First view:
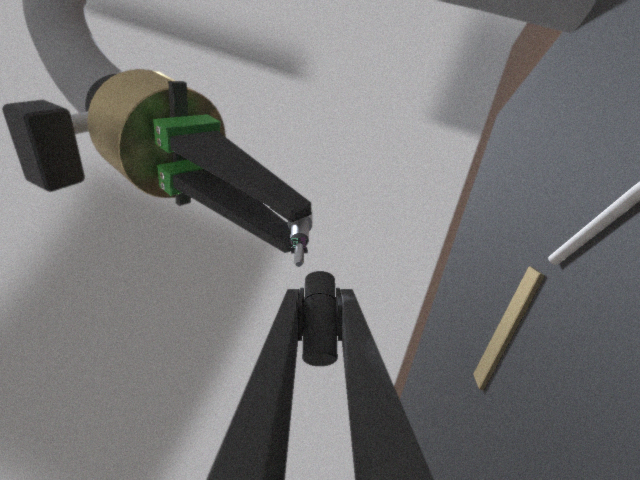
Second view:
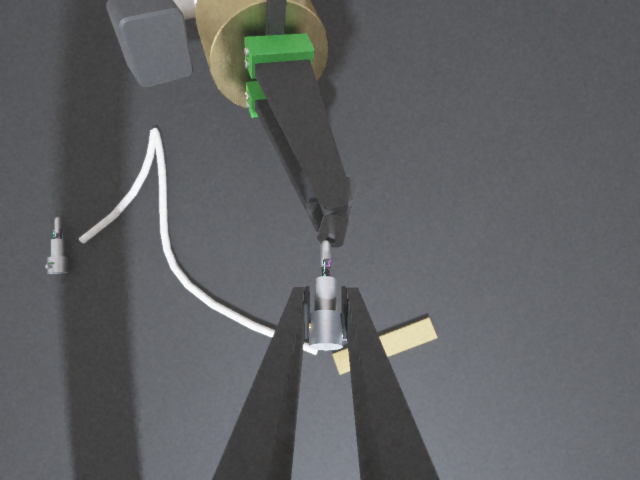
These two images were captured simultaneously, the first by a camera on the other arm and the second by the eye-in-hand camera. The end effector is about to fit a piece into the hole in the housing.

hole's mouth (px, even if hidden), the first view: (319, 279)
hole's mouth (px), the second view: (330, 240)
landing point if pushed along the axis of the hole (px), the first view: (298, 276)
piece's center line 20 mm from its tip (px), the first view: (299, 241)
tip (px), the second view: (325, 241)
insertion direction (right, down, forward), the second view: [0.24, -0.85, 0.47]
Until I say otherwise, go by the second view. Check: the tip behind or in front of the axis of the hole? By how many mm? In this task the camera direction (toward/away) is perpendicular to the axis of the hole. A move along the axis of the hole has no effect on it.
in front, 10.6 mm
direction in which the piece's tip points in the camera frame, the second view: [0.01, -0.88, 0.48]
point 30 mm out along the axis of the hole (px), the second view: (316, 291)
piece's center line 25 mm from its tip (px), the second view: (325, 289)
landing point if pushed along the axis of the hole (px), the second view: (328, 229)
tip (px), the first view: (298, 264)
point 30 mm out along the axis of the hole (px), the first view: (319, 234)
